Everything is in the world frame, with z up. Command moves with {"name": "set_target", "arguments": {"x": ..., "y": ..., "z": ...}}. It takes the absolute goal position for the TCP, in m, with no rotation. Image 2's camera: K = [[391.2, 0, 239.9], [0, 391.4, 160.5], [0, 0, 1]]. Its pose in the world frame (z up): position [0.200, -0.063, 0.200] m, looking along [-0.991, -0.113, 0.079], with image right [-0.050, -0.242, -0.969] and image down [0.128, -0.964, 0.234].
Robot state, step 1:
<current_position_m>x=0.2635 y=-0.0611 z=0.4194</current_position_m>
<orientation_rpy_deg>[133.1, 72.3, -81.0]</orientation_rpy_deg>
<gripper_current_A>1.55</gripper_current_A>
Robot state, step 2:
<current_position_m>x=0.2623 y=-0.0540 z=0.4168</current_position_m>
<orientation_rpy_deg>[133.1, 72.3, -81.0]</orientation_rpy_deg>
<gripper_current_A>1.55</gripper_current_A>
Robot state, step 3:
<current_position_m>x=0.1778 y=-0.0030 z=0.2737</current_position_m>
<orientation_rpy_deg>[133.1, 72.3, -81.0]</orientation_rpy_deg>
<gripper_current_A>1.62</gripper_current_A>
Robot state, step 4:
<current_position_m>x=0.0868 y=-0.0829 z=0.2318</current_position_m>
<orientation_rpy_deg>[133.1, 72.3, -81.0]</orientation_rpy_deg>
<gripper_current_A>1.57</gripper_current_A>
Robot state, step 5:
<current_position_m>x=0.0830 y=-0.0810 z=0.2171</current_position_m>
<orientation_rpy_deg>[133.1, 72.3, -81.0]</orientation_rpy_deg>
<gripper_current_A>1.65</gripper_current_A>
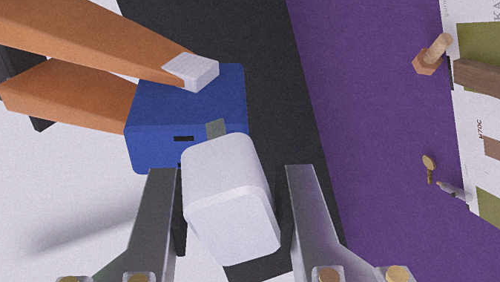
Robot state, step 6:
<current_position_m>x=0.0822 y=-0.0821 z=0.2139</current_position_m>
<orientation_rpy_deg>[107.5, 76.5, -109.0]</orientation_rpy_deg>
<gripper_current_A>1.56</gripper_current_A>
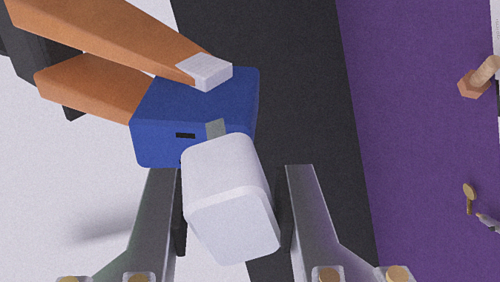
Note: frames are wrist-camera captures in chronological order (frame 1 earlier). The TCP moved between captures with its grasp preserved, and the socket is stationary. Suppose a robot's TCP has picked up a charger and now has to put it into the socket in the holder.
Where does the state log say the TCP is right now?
x=0.0822 y=-0.0821 z=0.2139
